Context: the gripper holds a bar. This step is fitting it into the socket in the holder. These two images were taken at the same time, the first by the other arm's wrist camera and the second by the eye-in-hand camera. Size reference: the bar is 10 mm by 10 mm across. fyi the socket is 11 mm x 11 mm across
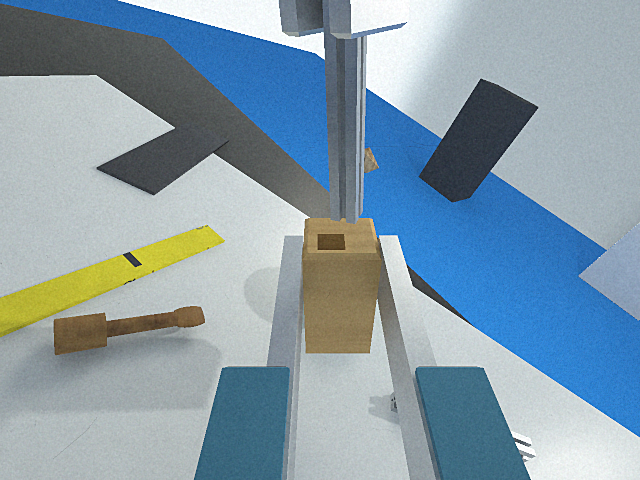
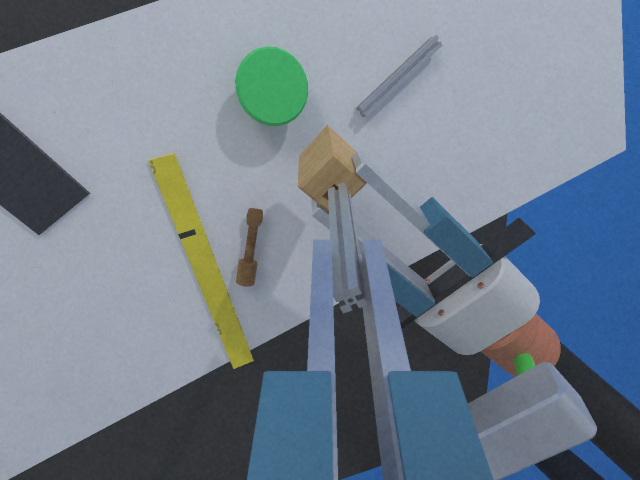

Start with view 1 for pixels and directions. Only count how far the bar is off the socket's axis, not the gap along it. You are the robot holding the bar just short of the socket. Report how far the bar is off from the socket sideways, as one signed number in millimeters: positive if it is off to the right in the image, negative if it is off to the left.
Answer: +5.9 mm

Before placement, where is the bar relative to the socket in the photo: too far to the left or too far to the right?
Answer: It's too far to the right.

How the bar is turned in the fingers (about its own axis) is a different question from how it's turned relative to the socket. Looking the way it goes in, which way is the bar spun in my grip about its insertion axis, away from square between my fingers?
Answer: Counterclockwise

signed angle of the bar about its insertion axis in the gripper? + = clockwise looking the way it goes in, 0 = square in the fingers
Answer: -24°

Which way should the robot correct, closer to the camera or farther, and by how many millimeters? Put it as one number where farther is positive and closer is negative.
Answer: -3.5 mm

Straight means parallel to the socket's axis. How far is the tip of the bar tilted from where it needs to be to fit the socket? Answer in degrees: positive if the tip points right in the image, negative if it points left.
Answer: +3°

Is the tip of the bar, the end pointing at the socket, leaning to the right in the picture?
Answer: Yes

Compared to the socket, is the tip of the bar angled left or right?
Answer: Right.

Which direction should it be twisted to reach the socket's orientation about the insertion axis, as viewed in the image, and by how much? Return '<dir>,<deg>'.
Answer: counterclockwise,22

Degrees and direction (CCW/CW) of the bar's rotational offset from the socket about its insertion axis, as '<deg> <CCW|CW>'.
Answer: 22 CW
